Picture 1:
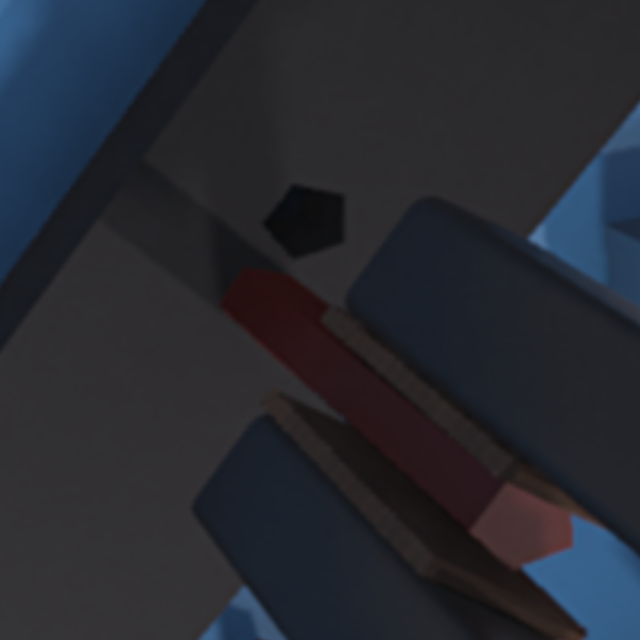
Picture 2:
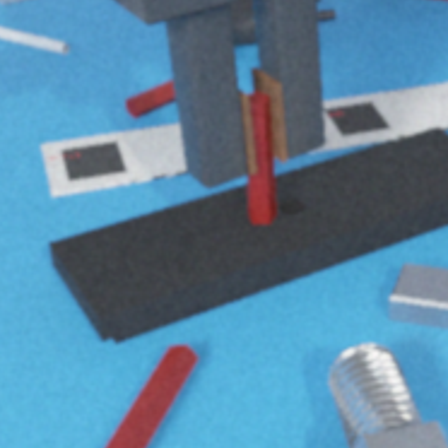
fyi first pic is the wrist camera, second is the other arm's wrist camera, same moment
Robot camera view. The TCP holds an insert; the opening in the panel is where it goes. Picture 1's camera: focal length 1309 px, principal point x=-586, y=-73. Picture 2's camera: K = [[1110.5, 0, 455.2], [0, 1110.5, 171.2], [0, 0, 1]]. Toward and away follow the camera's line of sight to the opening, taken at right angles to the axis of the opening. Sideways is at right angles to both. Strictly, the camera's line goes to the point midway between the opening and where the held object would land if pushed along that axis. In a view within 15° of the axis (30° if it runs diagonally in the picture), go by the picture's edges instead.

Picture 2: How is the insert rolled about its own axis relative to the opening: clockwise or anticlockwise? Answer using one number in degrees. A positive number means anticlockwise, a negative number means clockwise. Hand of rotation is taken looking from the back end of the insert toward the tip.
3.7
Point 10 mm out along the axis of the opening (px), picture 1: x=372, y=266
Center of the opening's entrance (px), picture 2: x=292, y=206
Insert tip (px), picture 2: x=262, y=217
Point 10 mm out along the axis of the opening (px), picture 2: x=290, y=174

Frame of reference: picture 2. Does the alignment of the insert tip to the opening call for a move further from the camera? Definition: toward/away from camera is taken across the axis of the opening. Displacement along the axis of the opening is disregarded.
Yes

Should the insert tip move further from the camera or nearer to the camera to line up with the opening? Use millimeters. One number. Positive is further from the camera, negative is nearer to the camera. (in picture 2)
4.8
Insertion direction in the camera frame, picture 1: [0.08, -0.19, 0.98]
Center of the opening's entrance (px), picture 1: x=307, y=221
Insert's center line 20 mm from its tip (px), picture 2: x=258, y=152
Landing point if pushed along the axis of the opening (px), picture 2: x=262, y=218
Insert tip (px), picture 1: x=259, y=299
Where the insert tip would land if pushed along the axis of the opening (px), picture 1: x=258, y=299

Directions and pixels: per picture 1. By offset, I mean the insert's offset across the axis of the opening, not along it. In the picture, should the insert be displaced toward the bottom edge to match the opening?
No

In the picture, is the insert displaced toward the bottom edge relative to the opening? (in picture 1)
Yes
